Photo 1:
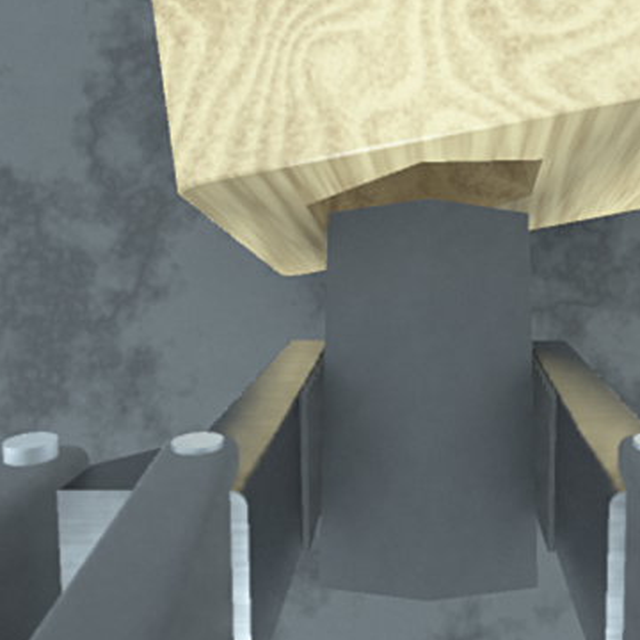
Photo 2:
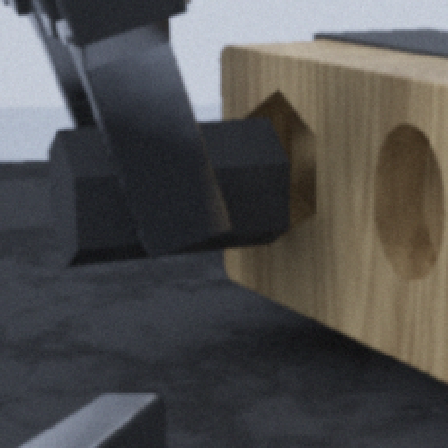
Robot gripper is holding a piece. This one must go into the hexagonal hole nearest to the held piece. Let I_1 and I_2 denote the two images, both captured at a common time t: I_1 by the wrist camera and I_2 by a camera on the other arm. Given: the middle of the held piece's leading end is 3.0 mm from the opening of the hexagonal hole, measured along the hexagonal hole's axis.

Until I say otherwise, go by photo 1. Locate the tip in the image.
(428, 225)

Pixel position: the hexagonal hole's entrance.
(426, 200)

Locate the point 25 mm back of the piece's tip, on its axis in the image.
(428, 386)

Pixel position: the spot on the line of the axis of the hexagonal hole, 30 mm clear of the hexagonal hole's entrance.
(465, 395)

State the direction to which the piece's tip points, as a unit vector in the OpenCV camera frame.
[0.00, -0.98, 0.19]

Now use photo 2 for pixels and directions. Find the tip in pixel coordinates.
(268, 182)

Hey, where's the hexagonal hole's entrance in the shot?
(279, 164)

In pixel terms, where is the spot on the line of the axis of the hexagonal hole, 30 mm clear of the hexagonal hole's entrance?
(174, 176)

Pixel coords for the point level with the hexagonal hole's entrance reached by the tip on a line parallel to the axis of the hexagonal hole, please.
(278, 181)

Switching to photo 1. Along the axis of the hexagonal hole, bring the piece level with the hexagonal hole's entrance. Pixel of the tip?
(424, 207)

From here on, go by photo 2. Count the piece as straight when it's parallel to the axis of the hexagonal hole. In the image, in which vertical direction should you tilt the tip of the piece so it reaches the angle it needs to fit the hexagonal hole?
Up

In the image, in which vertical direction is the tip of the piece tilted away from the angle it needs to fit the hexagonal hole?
Down

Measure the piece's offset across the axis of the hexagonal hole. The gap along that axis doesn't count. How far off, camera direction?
1.6 mm too far from the camera.

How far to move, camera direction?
1.6 mm toward the camera.

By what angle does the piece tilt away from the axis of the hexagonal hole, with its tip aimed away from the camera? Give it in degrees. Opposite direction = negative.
-10.5

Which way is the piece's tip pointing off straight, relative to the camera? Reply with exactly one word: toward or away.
toward

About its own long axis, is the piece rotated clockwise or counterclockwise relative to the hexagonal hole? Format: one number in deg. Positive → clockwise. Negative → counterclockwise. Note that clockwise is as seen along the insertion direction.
2.0
